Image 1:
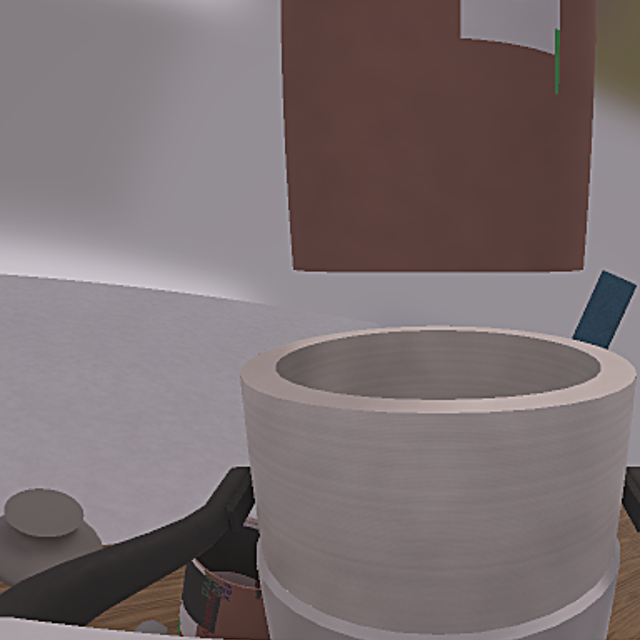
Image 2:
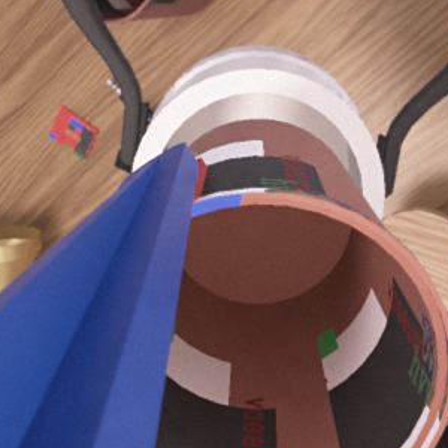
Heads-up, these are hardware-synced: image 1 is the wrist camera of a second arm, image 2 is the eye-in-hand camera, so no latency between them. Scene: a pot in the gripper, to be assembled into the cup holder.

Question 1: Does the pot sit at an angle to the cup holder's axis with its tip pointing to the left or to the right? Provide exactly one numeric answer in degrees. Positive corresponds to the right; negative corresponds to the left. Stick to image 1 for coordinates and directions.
0
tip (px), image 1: [438, 263]
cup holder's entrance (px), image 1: [438, 355]
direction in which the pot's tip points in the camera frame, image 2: [-0.01, -0.28, 0.96]
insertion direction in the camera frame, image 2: [-0.01, -0.28, 0.96]
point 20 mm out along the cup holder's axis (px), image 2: [258, 218]
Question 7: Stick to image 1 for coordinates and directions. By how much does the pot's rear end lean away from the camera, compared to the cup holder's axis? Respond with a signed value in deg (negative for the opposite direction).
0
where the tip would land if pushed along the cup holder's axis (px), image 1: [438, 355]
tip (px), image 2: [258, 215]
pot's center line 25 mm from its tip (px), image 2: [258, 247]
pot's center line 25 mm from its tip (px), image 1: [438, 129]
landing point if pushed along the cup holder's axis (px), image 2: [257, 197]
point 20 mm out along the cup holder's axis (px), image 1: [438, 249]
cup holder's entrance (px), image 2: [257, 197]
